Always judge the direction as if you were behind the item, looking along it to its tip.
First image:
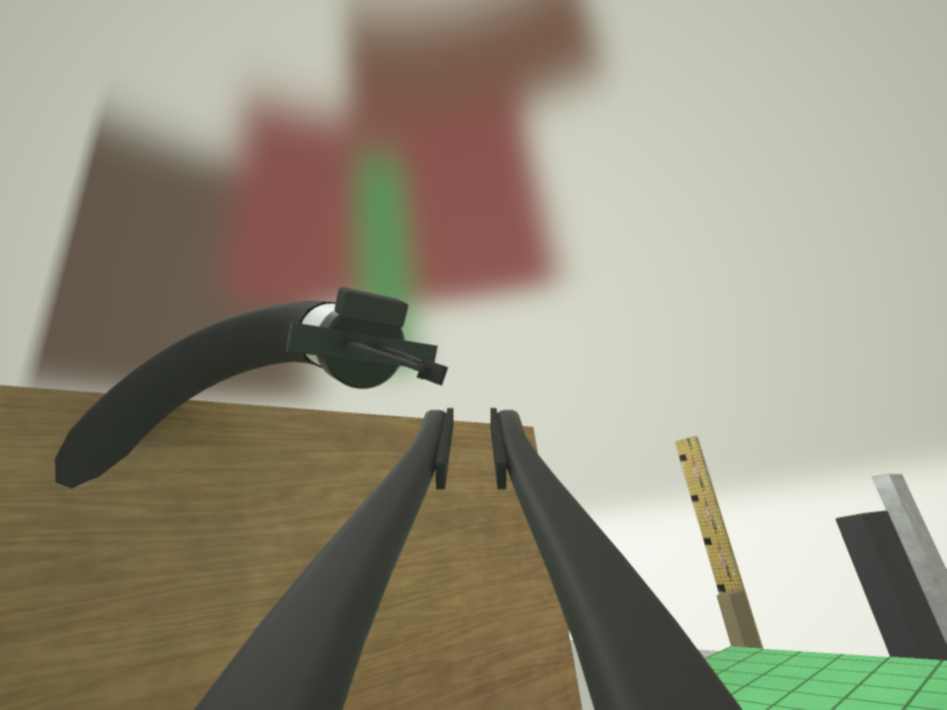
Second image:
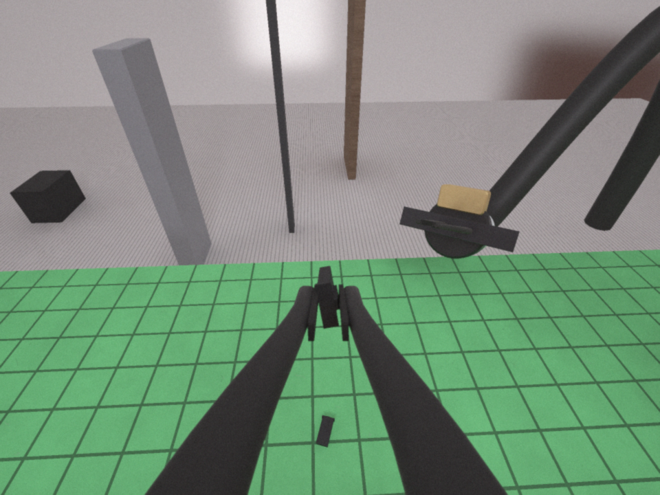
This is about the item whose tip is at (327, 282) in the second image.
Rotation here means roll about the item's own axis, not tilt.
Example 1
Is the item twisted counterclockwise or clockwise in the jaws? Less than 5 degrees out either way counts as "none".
counterclockwise
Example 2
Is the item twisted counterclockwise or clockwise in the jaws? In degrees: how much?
counterclockwise, 10.3 degrees
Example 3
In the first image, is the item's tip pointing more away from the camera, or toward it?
toward
